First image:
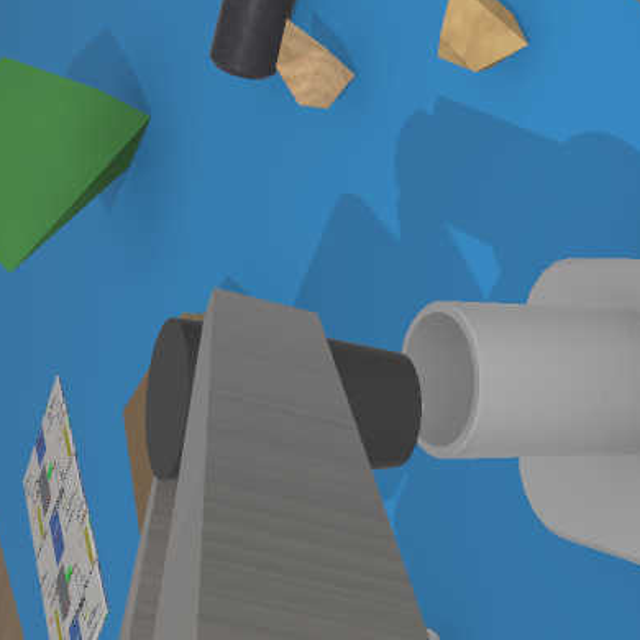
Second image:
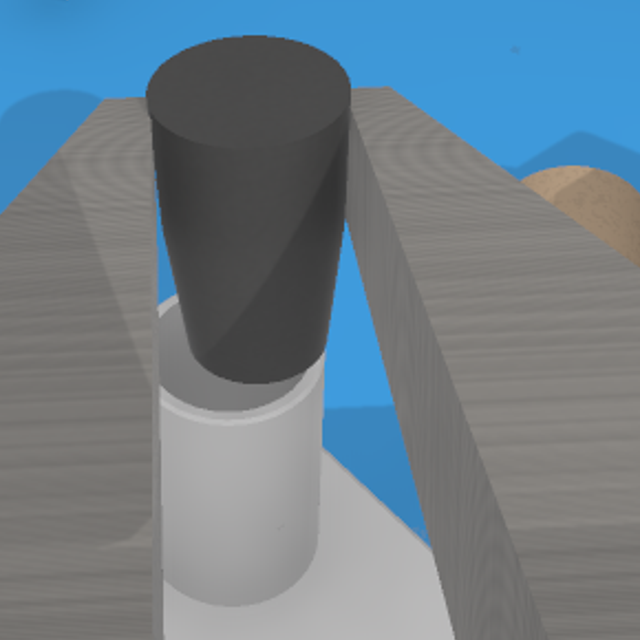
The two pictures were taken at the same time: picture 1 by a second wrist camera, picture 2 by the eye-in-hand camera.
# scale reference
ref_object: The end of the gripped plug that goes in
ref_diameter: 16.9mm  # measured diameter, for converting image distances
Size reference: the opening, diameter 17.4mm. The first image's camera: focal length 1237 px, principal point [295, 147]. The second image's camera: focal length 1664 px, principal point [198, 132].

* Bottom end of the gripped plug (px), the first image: [396, 409]
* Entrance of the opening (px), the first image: [437, 378]
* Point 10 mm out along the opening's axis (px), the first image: [369, 378]
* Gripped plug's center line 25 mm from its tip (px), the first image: [196, 399]
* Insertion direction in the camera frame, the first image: [0.90, 0.09, 0.43]
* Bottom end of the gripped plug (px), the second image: [257, 335]
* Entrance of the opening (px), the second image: [228, 348]
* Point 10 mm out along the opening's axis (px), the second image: [227, 280]
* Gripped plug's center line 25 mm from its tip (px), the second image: [249, 123]
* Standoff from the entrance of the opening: 10.9 mm
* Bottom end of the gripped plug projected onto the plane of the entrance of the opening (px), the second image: [257, 409]
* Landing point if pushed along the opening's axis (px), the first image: [472, 409]
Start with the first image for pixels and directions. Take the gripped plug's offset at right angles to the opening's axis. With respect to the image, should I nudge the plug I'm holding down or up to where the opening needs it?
up
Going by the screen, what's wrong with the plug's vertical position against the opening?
It's low
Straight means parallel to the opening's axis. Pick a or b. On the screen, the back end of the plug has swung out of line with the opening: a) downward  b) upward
b
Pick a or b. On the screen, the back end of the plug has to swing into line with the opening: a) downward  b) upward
a
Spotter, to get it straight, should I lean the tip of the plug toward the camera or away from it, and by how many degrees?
Away from the camera, 5°
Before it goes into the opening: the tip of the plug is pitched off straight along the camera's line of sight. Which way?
Toward the lens
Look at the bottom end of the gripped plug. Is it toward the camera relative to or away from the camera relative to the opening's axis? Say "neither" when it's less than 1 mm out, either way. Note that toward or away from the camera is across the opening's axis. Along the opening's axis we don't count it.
Toward
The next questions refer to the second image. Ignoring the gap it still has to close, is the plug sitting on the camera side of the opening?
Yes
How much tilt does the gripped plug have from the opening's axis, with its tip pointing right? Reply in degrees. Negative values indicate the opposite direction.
2
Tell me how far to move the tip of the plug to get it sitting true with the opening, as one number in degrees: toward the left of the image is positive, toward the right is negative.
2°
